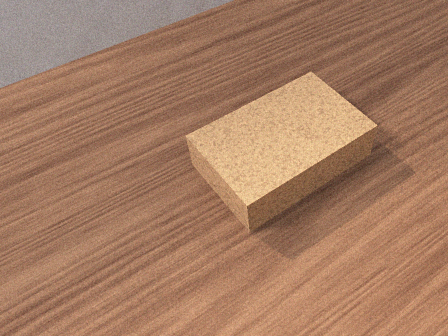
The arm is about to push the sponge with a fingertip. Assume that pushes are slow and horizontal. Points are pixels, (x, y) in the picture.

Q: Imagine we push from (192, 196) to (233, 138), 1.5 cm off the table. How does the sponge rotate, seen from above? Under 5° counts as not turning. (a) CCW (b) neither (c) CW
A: c
